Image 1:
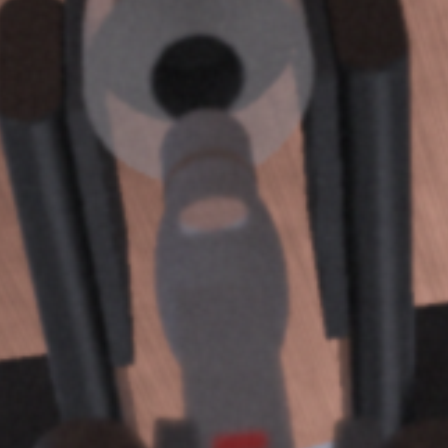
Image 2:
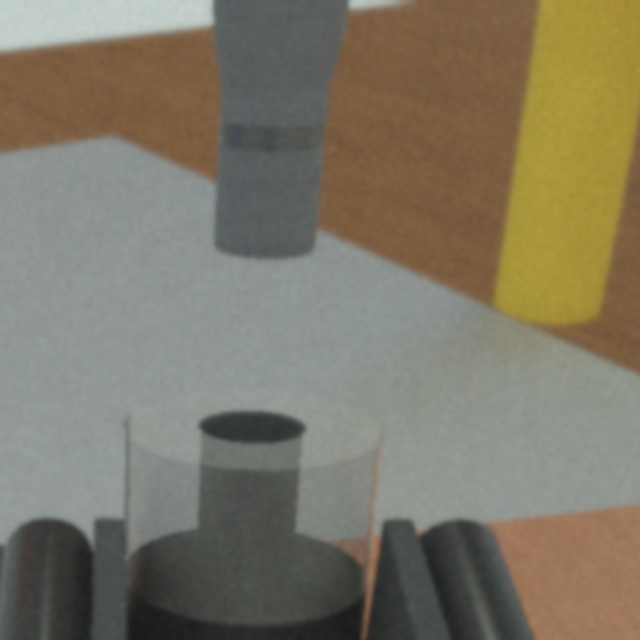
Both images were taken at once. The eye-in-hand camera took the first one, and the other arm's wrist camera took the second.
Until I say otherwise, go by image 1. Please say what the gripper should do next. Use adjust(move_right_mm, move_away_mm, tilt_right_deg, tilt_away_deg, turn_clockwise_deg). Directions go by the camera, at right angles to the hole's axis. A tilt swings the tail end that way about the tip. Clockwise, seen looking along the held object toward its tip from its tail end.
adjust(-0.2, 0.0, -1, 0, 0)
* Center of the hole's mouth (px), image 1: (197, 79)
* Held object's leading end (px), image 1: (205, 149)
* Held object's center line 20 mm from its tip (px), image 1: (220, 274)
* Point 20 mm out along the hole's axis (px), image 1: (206, 188)
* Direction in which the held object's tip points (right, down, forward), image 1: [0.05, -0.64, 0.76]
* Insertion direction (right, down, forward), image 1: [0.06, -0.64, 0.76]
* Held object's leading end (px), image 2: (263, 249)
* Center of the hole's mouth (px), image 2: (251, 426)
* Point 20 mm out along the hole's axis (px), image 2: (266, 153)
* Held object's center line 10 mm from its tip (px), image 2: (273, 102)
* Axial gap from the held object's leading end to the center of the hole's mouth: 13 mm
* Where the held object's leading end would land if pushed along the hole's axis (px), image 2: (254, 426)
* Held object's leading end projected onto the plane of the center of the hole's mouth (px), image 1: (199, 79)
